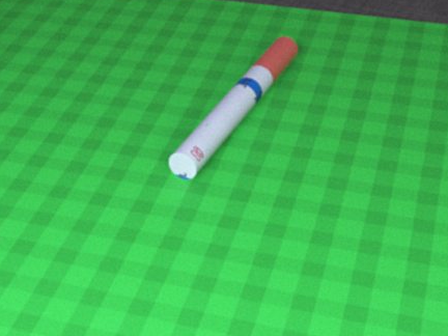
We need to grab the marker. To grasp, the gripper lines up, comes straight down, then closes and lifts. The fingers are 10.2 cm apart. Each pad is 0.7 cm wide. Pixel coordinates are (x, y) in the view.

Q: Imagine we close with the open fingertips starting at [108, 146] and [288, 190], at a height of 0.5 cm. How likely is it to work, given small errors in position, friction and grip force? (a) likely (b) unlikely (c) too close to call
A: a
